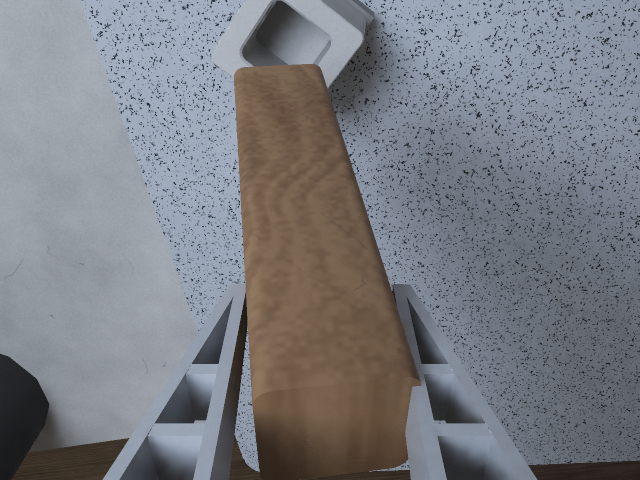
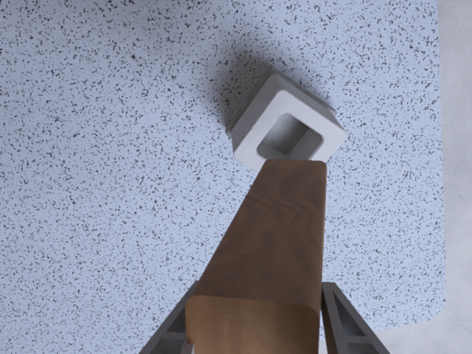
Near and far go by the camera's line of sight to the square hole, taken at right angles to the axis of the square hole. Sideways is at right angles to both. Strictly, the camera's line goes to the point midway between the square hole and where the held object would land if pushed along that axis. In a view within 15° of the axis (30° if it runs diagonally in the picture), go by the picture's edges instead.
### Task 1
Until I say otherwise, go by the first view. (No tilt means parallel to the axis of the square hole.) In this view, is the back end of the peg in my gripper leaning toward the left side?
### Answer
No

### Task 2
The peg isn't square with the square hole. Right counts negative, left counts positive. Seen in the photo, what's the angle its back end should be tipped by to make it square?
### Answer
16°

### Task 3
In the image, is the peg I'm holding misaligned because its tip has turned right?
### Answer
No

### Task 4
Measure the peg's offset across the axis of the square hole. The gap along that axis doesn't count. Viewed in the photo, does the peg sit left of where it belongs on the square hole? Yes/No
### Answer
No

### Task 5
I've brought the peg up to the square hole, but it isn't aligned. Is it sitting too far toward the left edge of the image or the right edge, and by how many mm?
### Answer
The right edge, 6 mm

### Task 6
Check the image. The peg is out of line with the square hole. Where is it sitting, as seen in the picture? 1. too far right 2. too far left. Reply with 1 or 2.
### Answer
1

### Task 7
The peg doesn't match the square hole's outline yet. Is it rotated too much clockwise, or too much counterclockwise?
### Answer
It's rotated too much counterclockwise.

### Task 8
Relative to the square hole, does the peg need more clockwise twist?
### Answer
Yes.
